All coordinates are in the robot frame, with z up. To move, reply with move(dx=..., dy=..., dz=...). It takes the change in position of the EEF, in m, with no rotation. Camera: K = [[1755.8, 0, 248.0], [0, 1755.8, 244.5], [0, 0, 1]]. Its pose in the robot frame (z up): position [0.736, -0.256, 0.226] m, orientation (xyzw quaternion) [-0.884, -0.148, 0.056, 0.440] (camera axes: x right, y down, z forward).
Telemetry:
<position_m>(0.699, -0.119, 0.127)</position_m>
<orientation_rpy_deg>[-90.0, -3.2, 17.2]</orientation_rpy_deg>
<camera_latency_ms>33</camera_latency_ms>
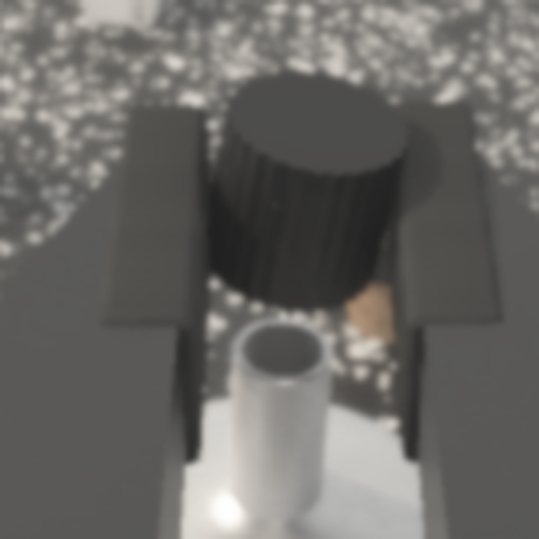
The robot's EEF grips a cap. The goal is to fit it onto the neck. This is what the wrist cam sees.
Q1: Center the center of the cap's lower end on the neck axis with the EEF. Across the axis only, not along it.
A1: move(dx=0.000, dy=-0.001, dz=0.000)
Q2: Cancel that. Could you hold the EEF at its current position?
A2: move(dx=0.000, dy=0.000, dz=0.000)
